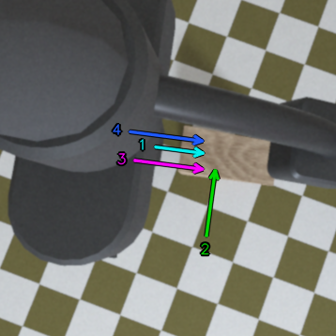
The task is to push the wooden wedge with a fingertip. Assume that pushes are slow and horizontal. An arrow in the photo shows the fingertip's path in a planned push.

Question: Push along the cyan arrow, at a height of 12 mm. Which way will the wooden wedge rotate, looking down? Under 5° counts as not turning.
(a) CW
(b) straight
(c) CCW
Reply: b
